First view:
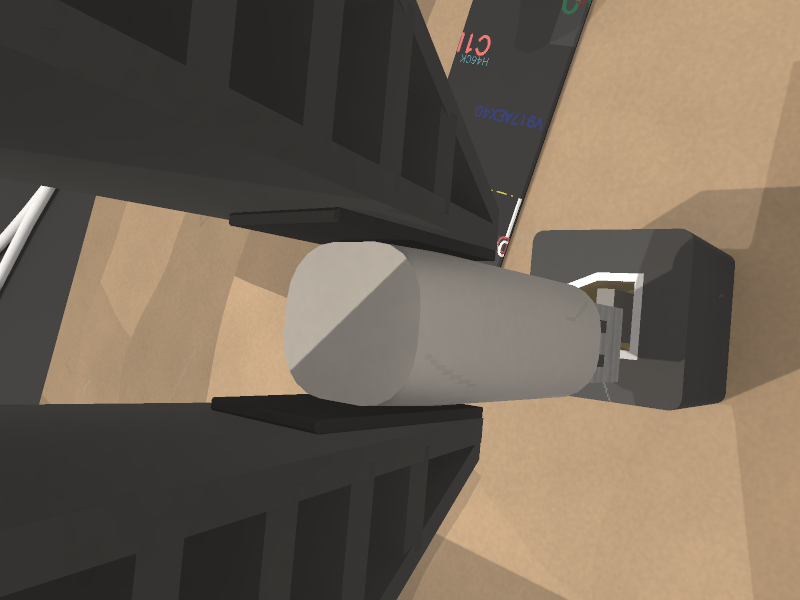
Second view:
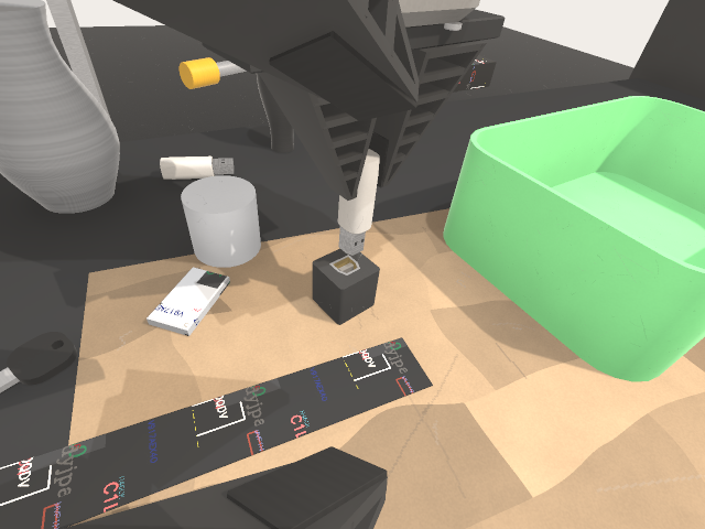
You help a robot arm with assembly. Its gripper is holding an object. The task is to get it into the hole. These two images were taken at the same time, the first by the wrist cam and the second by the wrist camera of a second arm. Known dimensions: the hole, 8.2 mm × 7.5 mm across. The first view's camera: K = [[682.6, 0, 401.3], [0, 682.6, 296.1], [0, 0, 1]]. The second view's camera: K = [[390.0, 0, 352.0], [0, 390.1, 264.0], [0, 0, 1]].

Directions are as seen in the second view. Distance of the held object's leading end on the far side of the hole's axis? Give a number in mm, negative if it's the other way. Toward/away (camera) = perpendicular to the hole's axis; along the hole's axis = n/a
+3
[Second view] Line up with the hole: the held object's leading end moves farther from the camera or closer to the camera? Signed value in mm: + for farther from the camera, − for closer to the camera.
-3
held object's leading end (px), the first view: (589, 342)
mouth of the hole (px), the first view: (601, 314)
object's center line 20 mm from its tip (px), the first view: (501, 335)
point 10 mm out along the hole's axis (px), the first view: (567, 308)
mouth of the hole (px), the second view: (346, 265)
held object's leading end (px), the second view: (352, 248)
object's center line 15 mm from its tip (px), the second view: (355, 218)
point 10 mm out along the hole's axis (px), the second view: (347, 246)
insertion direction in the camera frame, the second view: [-0.08, 0.75, 0.66]
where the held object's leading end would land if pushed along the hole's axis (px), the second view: (350, 260)
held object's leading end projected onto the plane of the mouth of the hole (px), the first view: (610, 344)
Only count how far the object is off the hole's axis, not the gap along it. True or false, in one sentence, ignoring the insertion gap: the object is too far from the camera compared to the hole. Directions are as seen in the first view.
False, it is not too far from the camera.
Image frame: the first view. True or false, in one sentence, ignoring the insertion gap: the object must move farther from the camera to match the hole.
True, it must move farther from the camera.
